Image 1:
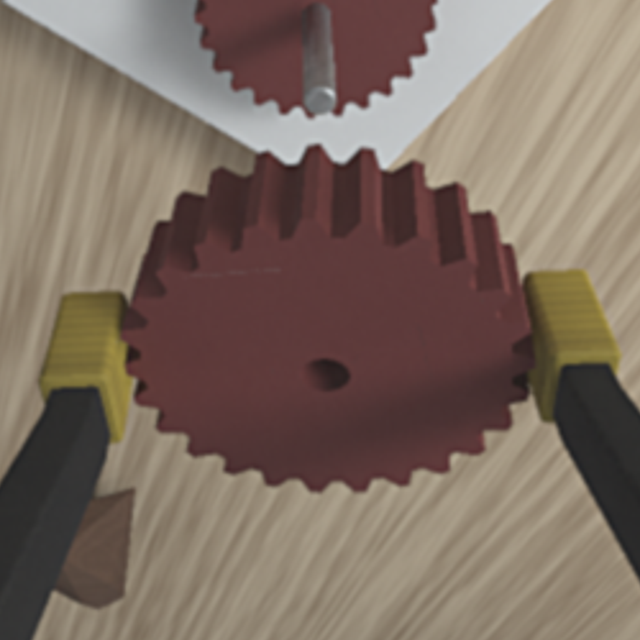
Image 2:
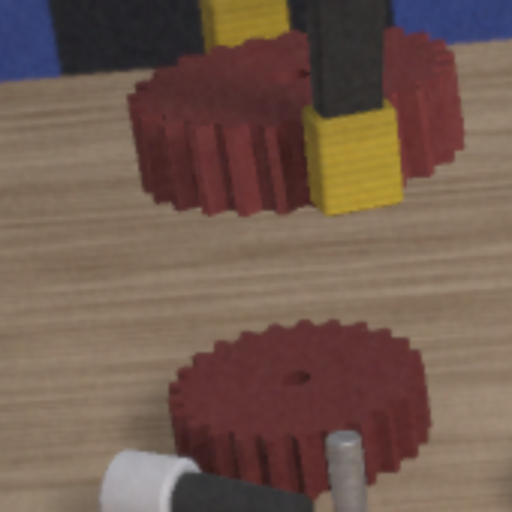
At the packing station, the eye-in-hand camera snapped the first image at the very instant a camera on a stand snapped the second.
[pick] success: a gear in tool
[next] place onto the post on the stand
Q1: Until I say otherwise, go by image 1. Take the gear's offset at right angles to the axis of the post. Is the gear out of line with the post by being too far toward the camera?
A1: No
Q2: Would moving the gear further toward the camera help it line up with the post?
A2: Yes
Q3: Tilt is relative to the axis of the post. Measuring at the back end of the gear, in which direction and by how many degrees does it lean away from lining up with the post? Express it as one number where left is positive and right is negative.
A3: +4°
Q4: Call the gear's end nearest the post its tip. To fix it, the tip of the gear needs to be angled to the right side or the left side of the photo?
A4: It needs to be angled to the left side.
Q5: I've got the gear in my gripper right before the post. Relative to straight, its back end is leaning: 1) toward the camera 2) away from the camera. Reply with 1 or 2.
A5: 2
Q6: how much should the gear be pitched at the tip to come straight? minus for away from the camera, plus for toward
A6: -2°
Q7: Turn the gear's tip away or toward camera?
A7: away
